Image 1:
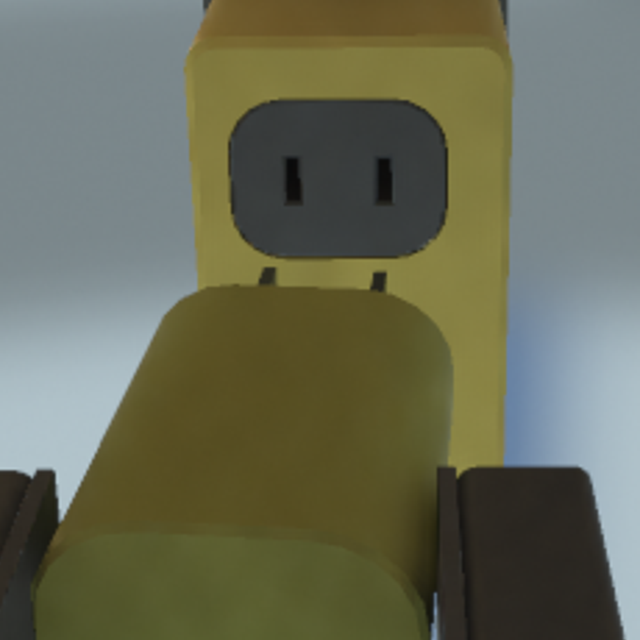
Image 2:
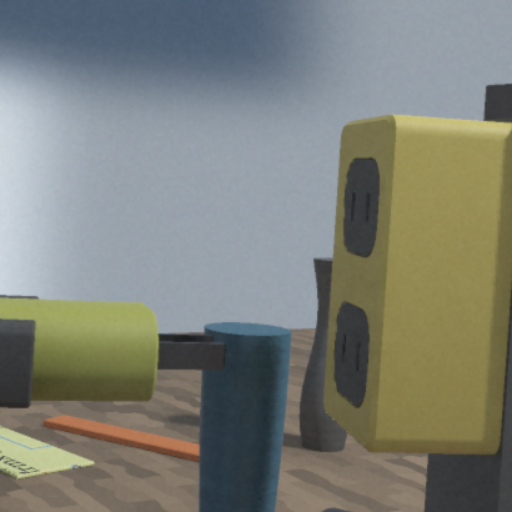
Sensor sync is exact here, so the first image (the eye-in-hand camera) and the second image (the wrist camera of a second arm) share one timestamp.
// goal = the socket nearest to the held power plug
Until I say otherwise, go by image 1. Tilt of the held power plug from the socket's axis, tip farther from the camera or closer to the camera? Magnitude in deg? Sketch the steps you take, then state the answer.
If it were straight, the held power plug would be seen about 29° from end-on
It's seen about 30° from end-on
Its tail end leans 30 - 29 = 1° farther from the camera, so its tip points closer to the camera
Answer: Closer, 1 degree
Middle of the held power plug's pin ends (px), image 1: (326, 292)
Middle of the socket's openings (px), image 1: (338, 180)
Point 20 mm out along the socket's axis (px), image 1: (331, 246)
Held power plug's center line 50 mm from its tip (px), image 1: (241, 591)
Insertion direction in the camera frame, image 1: [-0.01, -0.34, 0.94]
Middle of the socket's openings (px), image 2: (350, 353)
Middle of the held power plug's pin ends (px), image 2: (218, 352)
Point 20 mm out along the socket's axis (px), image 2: (271, 350)
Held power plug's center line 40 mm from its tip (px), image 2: (52, 348)
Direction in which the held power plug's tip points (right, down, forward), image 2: [0.97, 0.05, 0.26]
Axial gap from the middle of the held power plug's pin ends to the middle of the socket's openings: 33.3 mm
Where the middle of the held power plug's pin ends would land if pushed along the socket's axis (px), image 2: (350, 356)
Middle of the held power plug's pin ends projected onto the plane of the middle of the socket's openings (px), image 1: (338, 175)
